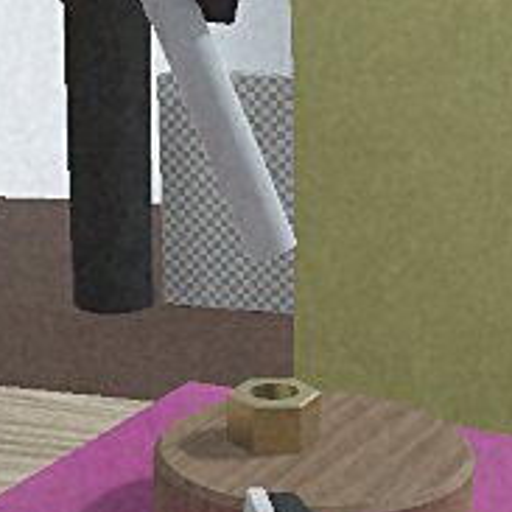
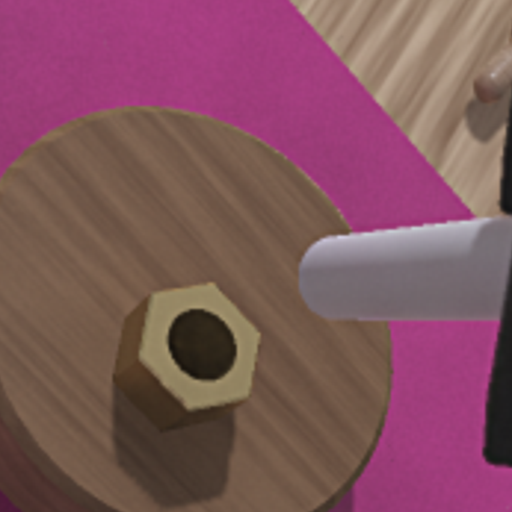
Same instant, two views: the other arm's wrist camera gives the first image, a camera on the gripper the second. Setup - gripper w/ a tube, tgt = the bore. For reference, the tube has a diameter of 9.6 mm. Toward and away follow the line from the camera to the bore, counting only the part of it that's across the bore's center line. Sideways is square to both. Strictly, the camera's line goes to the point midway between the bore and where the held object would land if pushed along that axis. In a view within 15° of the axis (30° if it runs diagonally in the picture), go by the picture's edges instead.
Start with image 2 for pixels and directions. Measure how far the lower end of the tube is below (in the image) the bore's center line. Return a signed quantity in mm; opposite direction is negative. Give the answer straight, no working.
3.7
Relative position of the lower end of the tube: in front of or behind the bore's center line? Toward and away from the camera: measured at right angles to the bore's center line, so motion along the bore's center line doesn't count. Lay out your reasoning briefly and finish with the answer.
Image 2: tip at (335, 278), bore at (202, 345)
Image 1: tip at (273, 251), bore at (274, 391)
Let g be the gap along the axis, d the offset away from image 2's camera, and s the offset downward in image 2
s ≈ 3.7 mm
In image 2 it looks 17.2 mm out along the axis: 0.51 g + 0.86 d - 0.02 s = 17.2
In image 1 it looks 26.9 mm out along the axis: 0.94 g - 0.18 d - 0.28 s = 26.9
Solving: g = 30.1 mm, d = 2.2 mm
So: behind
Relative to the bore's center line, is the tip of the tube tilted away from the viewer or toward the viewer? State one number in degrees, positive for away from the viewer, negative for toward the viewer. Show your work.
Tip at (335, 278)
30 mm back along its center line: (453, 271)
If it were straight, that would be at (477, 170)
The difference has a component of 66.0 px toward the viewer
At about 7.73 px/mm, that's 66.0 / 7.73 = 8.5 mm
Its back end leans asin(8.5 / 30) = 16° that way, so its tip points away from the viewer
So: 16
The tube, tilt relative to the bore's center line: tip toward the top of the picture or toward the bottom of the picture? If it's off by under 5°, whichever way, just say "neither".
up
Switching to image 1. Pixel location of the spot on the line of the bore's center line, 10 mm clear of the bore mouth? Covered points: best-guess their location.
(274, 343)
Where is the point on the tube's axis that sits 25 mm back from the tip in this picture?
(224, 131)
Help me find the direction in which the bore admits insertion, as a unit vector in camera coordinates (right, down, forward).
[0.06, 0.94, 0.34]
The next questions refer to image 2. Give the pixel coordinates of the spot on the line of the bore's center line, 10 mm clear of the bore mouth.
(233, 319)
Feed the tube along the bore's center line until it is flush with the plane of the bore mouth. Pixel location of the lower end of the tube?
(230, 358)
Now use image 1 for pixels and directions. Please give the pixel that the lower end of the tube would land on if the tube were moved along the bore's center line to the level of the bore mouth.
(273, 398)
